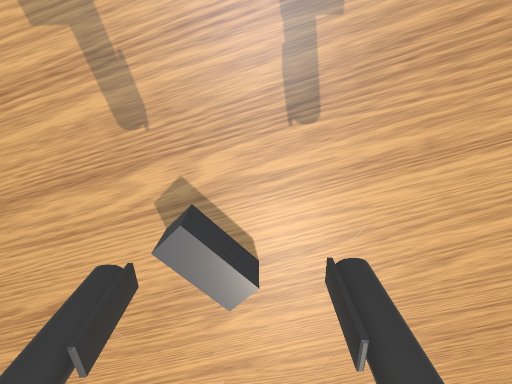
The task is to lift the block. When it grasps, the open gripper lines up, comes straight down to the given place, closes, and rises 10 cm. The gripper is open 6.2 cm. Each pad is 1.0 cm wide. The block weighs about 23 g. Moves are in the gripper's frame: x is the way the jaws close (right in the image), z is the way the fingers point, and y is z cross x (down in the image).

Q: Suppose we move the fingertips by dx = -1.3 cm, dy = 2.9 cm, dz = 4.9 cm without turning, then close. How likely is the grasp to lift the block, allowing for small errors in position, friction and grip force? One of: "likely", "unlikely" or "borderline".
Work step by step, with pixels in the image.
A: Open fingertips: (161, 257) and (275, 254)
Their height above the table: 0.9 cm
Way in: clear.
The fingers overlap it by 1.5 cm from their tips.
Width at the pads: 2.7 cm
Once gripped, the pads press on it about 5° from head-on.
Weight: about 23 g
Center of mass: (210, 257), 0.2 cm horizontally from the middle of where it's gripped
The pads can hold that.
Answer: likely

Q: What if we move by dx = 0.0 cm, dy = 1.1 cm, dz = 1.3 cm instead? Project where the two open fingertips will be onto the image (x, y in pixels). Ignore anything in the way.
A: (155, 274) and (315, 270)

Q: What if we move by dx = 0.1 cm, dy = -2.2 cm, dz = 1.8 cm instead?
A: (149, 192) and (321, 186)

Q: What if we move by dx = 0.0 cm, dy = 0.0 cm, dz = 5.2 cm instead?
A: (179, 206) and (300, 202)

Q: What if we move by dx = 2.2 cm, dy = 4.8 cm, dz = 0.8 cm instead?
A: (219, 352) and (365, 349)
